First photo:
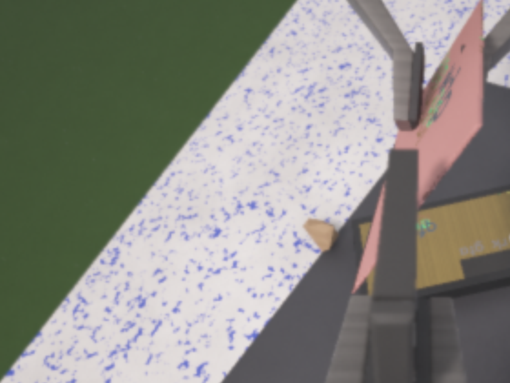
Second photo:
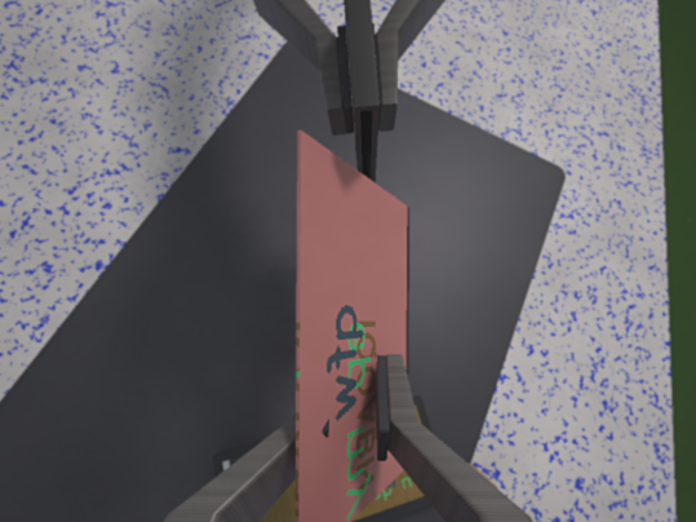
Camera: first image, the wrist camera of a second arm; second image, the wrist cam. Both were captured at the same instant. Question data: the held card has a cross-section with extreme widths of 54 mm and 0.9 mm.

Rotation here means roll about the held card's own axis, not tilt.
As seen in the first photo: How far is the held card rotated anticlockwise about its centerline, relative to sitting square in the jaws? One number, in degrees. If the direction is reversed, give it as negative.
-29.7

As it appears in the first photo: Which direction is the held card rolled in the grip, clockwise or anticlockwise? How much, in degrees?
clockwise, 29.7 degrees
